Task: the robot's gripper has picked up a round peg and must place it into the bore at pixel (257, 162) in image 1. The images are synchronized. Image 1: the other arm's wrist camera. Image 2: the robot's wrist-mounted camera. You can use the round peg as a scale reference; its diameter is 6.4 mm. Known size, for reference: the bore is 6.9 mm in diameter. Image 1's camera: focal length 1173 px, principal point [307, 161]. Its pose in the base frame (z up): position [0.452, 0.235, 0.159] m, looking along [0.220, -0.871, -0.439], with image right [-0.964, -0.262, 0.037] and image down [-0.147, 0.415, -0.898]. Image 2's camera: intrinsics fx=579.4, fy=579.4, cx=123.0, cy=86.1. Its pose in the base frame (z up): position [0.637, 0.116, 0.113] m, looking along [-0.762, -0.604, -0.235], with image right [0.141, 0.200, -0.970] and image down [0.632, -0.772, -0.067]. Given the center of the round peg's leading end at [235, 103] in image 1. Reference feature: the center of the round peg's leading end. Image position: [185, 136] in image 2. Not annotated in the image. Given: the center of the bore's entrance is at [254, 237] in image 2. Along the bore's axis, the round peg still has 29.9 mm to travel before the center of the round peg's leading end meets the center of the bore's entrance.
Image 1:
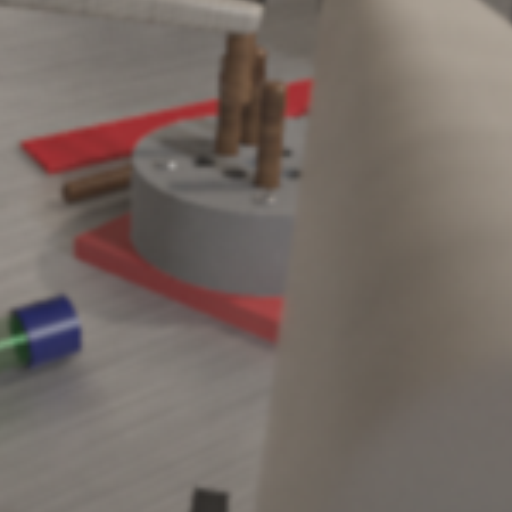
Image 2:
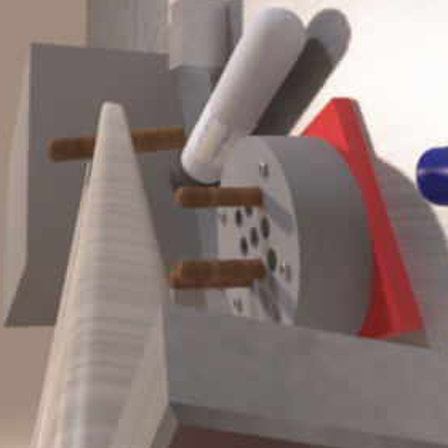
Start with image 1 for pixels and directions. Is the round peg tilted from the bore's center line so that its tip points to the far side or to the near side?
Near side
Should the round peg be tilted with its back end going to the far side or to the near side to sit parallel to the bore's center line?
Near side
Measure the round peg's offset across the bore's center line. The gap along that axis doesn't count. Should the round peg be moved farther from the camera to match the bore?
Yes
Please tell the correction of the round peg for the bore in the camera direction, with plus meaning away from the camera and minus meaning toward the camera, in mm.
+39.8 mm
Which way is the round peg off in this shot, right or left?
It's off to the left.
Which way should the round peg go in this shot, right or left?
It should go right.
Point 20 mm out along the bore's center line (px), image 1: [263, 89]
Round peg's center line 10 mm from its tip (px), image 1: [239, 58]
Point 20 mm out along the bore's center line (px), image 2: [194, 239]
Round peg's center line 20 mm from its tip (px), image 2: [114, 144]
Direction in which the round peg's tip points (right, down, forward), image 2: [0.99, -0.09, 0.11]
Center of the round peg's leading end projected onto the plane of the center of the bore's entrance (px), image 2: [285, 137]
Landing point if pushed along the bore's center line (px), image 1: [228, 227]
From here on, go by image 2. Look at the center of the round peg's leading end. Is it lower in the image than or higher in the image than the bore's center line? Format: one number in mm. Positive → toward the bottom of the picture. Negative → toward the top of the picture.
-30.0
